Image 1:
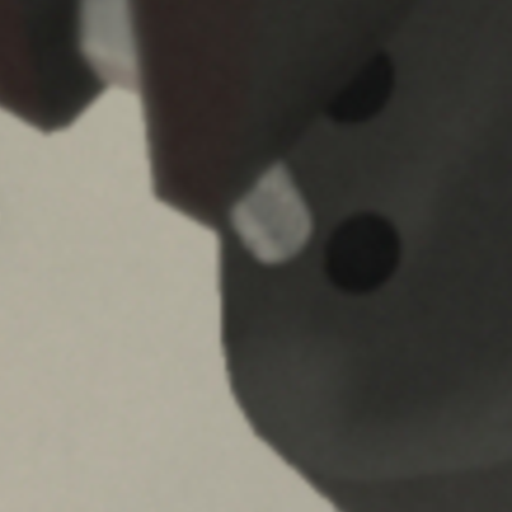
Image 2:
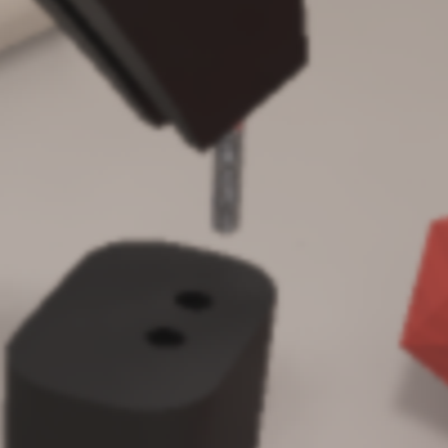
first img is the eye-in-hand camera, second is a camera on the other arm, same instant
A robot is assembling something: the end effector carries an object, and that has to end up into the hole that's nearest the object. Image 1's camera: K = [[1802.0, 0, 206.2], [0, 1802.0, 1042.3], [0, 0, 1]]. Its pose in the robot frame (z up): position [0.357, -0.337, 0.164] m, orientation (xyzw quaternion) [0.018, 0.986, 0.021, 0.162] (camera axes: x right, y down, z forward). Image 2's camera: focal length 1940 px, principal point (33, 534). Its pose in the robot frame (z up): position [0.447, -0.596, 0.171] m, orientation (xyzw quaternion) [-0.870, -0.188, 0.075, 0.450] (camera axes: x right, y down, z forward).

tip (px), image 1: (278, 229)
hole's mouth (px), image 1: (362, 253)
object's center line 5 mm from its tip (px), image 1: (258, 193)
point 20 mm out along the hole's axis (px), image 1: (272, 115)
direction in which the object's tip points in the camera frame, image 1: [0.27, -0.04, 0.96]
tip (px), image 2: (225, 228)
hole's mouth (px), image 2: (193, 300)
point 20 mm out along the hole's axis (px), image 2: (207, 157)
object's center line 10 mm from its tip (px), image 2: (228, 154)
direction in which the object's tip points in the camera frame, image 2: [0.02, 0.82, 0.57]
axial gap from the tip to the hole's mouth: 10 mm
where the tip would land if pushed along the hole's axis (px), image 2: (217, 299)
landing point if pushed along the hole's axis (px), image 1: (323, 289)

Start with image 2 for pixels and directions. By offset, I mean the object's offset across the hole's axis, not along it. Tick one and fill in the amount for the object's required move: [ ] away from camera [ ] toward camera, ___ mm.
Toward camera, 1 mm

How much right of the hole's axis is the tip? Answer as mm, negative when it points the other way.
3

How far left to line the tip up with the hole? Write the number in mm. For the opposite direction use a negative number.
3
